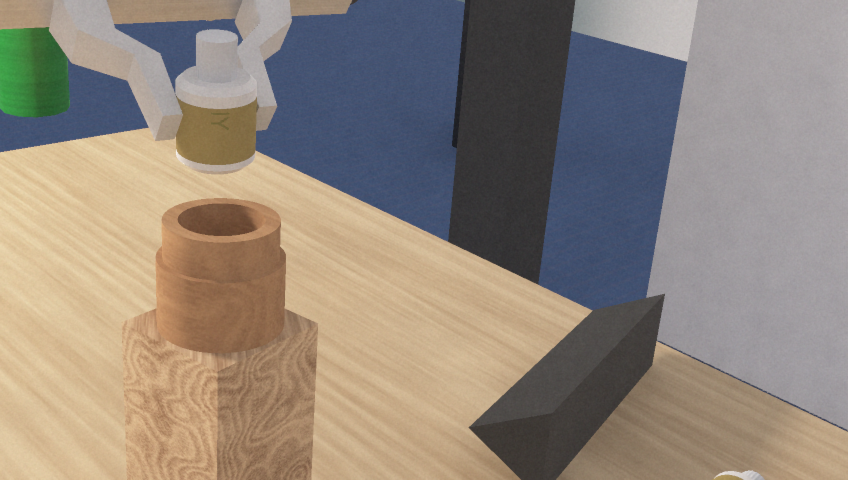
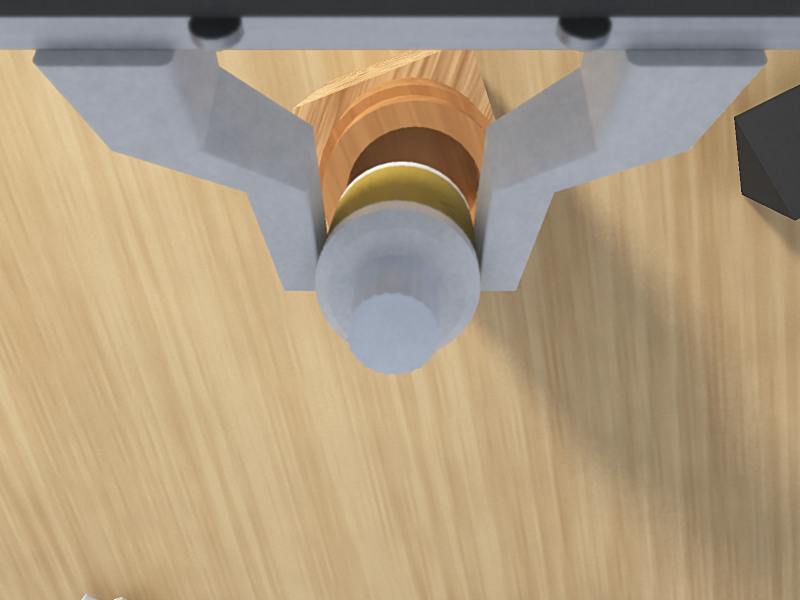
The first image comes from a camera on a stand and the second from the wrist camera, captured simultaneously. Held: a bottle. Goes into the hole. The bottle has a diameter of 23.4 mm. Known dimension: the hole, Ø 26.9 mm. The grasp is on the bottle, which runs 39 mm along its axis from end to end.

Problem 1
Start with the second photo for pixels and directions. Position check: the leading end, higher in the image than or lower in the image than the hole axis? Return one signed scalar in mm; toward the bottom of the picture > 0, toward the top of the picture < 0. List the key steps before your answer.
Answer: Leading end at (403, 225), hole at (414, 196)
Gap along the axis ≈ 19.8 mm
Pushed straight in, it lands at (402, 200)
Its miss has a component of 4.0 px toward the bottom of the picture
Scale that way ≈ 5.01 px/mm
Offset = 4.0 / 5.01 = 0.8 mm
Final answer: 0.8
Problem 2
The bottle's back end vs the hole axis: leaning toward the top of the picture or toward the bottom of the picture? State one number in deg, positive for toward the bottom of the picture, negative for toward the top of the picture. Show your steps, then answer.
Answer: Leading end at (403, 225)
30 mm back along its center line: (395, 302)
If it were straight, that would be at (404, 281)
The difference has a component of 21.5 px toward the bottom of the picture
At about 7.0 px/mm, that's 21.5 / 7.0 = 3.1 mm
Its back end leans asin(3.1 / 30) = 6° that way, so its leading end points toward the top of the picture
Final answer: 6
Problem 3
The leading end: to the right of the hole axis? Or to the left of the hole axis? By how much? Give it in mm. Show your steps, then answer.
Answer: Leading end at (403, 225), hole at (414, 196)
Gap along the axis ≈ 19.8 mm
Pushed straight in, it lands at (402, 200)
Its miss has a component of 11.9 px to the left
Scale that way ≈ 5.08 px/mm
Offset = 11.9 / 5.08 = 2.3 mm
Final answer: 2.3 mm left
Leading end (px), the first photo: (215, 160)
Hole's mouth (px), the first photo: (221, 219)
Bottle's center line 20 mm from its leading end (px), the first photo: (216, 98)
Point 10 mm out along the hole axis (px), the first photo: (222, 189)
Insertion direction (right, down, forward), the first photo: [-0.08, 0.92, 0.39]
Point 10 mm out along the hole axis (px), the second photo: (415, 207)
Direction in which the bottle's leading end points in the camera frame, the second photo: [0.04, -0.44, 0.90]
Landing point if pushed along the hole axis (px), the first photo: (215, 221)
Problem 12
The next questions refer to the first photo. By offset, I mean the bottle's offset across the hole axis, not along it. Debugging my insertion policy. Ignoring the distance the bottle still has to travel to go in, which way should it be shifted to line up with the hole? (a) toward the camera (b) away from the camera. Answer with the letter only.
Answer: b
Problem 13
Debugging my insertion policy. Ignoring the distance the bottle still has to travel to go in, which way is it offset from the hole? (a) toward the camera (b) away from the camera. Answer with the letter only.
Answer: a
